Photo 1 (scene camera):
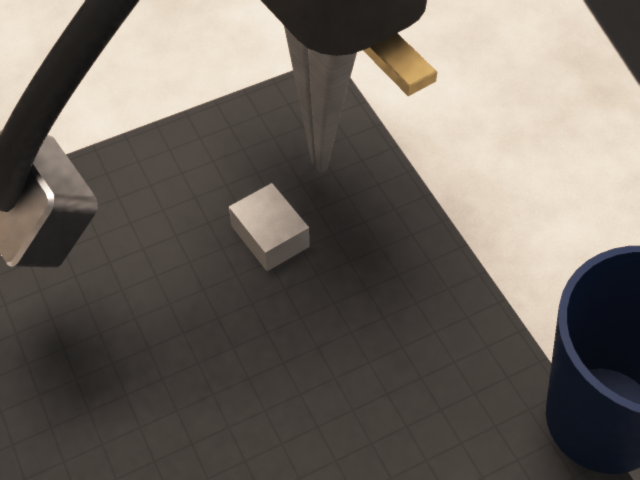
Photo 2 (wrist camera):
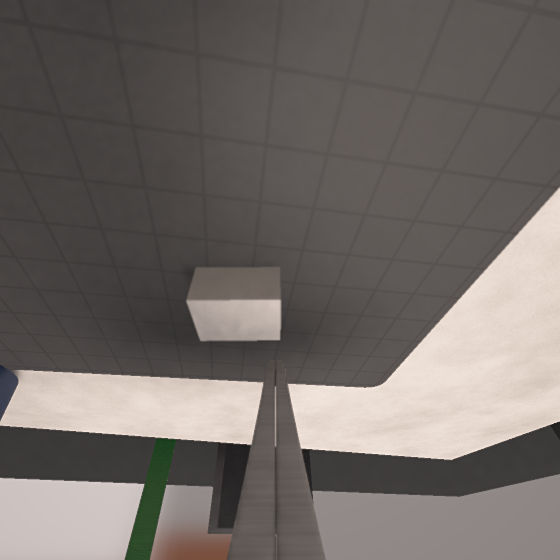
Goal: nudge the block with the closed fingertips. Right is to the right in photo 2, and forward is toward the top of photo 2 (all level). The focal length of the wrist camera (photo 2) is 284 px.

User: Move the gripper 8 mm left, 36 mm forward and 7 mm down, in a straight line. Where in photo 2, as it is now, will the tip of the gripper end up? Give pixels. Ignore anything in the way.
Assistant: [253, 299]

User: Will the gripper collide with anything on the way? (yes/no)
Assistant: yes

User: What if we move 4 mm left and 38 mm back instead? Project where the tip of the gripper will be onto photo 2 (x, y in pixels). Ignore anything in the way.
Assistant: [268, 395]

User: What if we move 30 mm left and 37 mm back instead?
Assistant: [222, 395]
